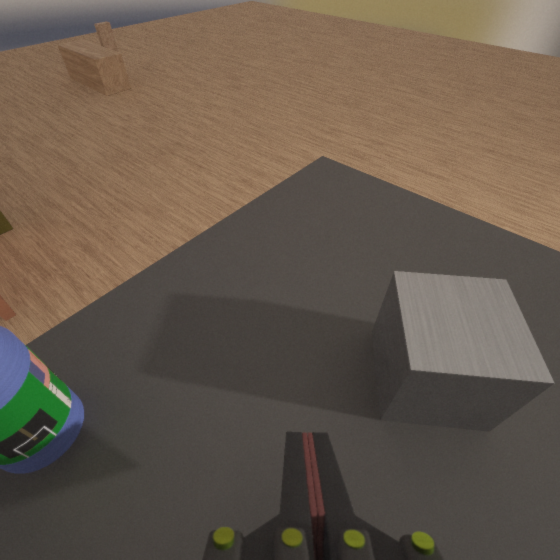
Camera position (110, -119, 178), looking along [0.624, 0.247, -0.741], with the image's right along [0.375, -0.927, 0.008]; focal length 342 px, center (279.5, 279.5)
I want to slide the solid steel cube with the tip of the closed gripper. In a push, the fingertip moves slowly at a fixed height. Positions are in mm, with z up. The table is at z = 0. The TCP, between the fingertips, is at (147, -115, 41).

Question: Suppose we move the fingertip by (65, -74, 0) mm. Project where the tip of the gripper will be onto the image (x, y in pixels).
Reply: (517, 376)

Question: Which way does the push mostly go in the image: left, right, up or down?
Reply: right

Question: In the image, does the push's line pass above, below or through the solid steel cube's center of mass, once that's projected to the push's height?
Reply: Below it

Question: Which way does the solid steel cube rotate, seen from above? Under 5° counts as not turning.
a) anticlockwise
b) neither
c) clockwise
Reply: a
